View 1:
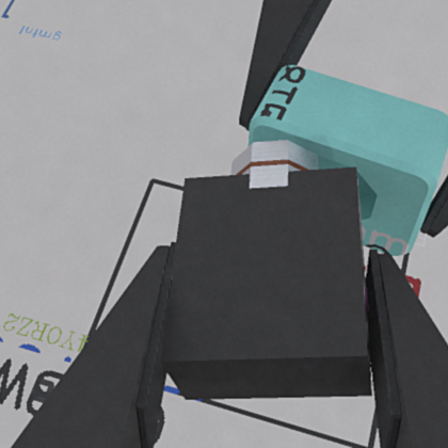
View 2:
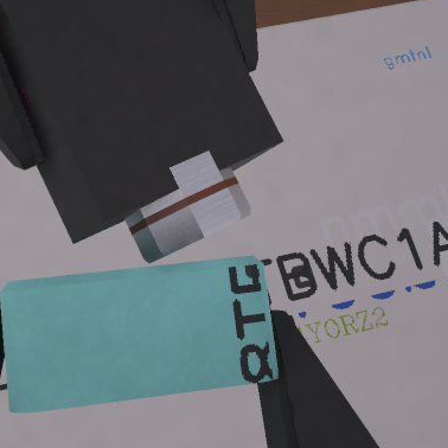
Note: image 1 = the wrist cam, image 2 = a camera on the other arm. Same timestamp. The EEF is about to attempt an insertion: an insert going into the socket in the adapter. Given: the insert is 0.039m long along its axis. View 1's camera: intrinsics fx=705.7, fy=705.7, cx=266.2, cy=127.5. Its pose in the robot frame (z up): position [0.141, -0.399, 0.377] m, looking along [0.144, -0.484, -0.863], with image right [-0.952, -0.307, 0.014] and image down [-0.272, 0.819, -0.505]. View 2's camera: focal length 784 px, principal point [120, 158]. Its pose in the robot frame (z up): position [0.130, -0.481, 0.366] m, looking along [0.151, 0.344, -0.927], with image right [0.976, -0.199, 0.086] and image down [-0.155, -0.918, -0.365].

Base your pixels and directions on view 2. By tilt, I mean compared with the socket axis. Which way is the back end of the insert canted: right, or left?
It's canted left.
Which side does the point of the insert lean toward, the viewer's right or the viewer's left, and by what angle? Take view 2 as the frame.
The viewer's right, 19°
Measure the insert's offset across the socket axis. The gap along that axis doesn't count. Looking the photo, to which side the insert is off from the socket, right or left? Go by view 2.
Right
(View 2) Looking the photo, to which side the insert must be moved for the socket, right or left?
Left
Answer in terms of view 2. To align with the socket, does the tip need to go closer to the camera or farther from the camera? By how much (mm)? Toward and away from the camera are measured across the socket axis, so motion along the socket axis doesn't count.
3.9 mm farther
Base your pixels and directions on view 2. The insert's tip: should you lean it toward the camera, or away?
toward
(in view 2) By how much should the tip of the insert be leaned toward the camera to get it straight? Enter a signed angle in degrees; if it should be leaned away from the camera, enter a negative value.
2°
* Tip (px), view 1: [276, 166]
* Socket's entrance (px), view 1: [328, 191]
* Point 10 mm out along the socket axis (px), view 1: [311, 232]
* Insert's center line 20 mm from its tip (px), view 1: [273, 263]
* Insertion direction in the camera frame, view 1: [0.36, -0.67, 0.64]
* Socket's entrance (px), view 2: [126, 269]
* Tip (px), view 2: [200, 239]
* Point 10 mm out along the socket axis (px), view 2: [119, 200]
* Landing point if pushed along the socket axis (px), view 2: [202, 261]
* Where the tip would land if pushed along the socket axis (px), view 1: [282, 154]
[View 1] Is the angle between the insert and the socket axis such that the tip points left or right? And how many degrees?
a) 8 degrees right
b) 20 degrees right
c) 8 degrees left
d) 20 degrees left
d
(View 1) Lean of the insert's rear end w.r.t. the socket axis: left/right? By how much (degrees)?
20 degrees right
